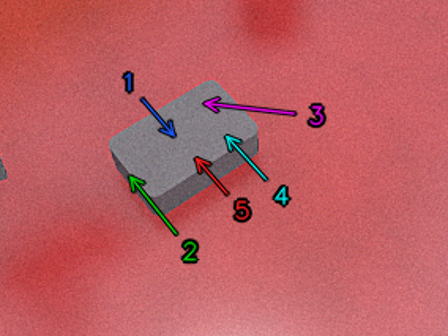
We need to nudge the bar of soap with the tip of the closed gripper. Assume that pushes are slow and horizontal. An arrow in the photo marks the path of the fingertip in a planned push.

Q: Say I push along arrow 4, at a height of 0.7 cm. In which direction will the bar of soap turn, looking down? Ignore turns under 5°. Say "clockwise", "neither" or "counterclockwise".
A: counterclockwise
